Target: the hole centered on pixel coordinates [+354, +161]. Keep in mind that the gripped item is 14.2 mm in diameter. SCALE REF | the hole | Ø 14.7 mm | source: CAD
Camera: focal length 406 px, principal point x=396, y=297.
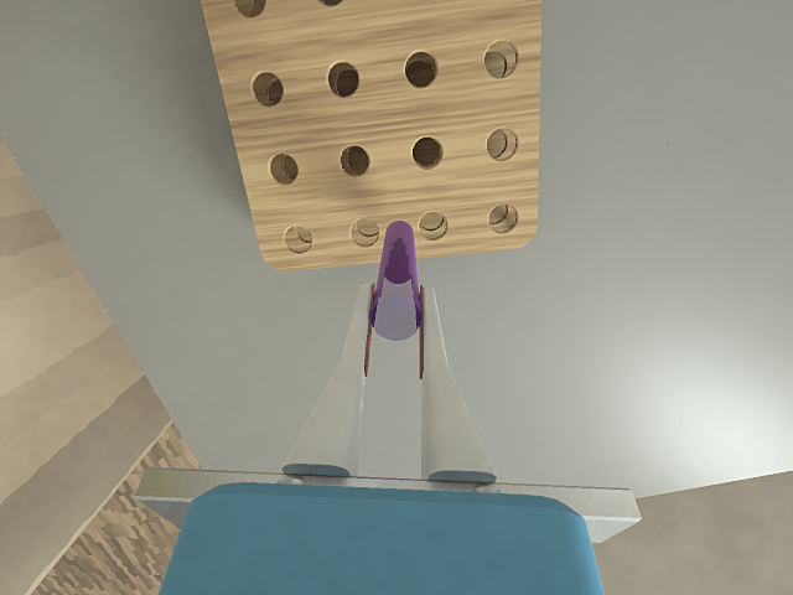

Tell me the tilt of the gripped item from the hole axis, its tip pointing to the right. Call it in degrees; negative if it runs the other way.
-1
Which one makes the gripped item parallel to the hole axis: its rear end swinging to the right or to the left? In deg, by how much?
Left, 1°
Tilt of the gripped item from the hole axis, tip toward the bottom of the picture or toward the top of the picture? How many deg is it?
Up, 1°
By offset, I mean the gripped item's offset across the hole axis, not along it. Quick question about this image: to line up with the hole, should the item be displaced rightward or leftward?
It should be displaced leftward.
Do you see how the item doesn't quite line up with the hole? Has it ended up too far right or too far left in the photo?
It's ended up too far right.
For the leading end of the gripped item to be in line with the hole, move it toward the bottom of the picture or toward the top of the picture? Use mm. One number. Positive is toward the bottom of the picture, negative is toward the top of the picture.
-34.0
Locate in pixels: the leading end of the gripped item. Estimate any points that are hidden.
x=399, y=234
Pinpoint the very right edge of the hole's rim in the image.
x=368, y=161
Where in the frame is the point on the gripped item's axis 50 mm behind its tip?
x=398, y=265
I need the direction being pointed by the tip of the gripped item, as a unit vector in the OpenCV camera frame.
[0.02, -0.39, 0.92]
